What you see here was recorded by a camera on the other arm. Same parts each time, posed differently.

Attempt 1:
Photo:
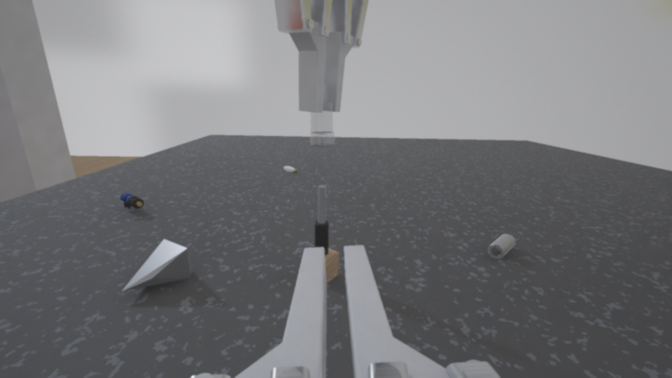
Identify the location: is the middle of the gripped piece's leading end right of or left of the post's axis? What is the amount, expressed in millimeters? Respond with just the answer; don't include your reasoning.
0 mm
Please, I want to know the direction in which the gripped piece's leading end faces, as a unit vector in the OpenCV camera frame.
[0.03, 0.96, 0.26]
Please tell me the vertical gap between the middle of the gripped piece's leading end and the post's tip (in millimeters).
30 mm

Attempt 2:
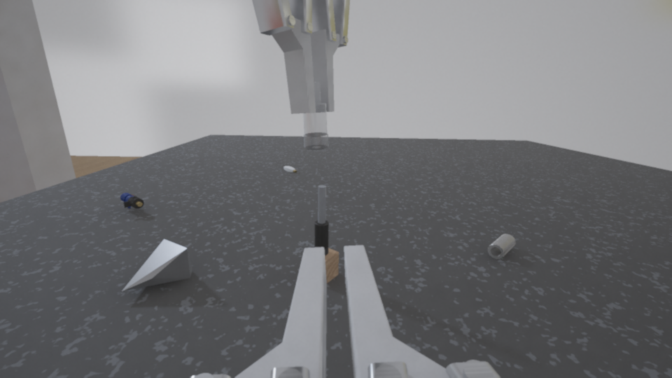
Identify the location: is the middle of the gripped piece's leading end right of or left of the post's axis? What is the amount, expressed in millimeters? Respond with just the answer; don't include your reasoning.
left, 4 mm
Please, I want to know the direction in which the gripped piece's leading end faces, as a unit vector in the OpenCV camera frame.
[0.03, 0.94, 0.34]
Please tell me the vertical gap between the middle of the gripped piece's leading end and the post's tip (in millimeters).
29 mm

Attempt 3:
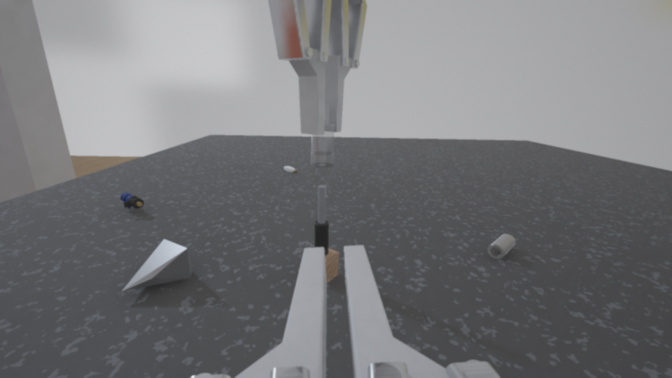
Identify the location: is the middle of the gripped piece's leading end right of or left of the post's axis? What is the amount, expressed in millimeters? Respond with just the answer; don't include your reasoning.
0 mm
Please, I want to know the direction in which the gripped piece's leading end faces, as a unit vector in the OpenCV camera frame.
[-0.02, 0.96, 0.29]
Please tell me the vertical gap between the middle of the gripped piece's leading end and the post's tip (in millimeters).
16 mm

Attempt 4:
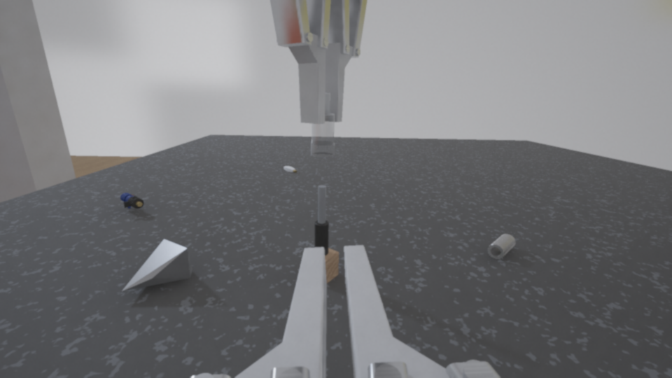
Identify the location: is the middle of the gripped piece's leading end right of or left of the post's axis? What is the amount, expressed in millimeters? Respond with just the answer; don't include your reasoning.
0 mm
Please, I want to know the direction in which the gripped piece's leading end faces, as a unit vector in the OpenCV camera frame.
[-0.03, 0.94, 0.35]
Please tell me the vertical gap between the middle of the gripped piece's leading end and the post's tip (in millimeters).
23 mm

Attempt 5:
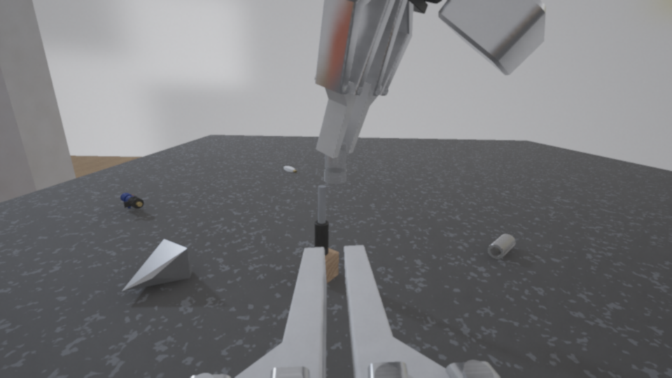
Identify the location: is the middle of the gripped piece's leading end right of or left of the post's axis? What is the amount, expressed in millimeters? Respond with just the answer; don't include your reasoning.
right, 9 mm
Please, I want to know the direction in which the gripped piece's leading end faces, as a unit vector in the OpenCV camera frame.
[-0.02, 0.96, 0.29]
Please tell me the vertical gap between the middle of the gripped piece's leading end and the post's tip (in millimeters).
3 mm

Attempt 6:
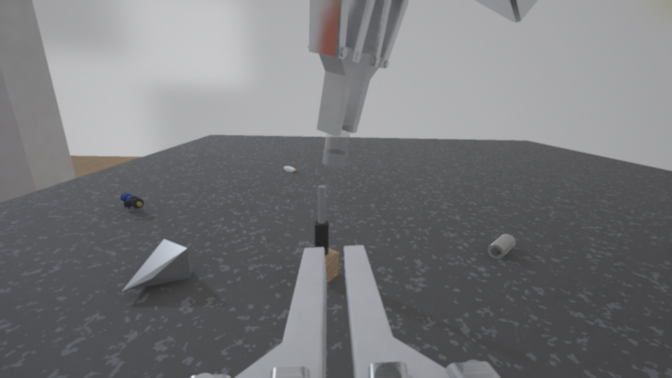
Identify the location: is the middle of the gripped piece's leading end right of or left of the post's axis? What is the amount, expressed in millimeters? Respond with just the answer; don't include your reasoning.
right, 8 mm
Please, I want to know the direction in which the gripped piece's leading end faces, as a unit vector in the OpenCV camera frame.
[-0.12, 0.93, 0.35]
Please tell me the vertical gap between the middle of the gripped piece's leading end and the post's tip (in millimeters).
18 mm

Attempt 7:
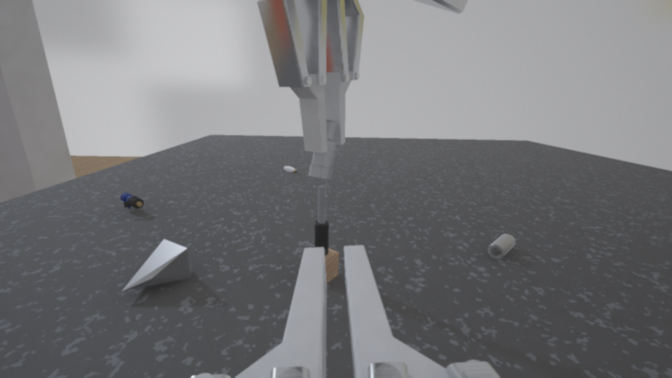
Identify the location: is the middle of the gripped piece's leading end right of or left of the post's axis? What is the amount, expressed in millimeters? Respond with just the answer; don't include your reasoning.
left, 2 mm
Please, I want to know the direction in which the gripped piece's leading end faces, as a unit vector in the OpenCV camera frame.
[-0.19, 0.98, 0.00]
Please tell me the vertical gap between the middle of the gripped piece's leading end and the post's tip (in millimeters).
6 mm

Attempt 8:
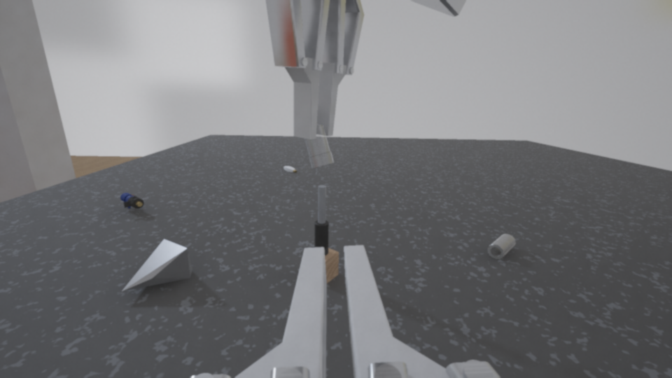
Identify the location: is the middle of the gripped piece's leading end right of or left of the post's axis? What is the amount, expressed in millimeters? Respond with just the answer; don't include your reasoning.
right, 1 mm
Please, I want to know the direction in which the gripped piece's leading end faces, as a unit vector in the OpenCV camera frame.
[0.27, 0.96, 0.06]
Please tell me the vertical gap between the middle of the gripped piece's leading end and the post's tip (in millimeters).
14 mm
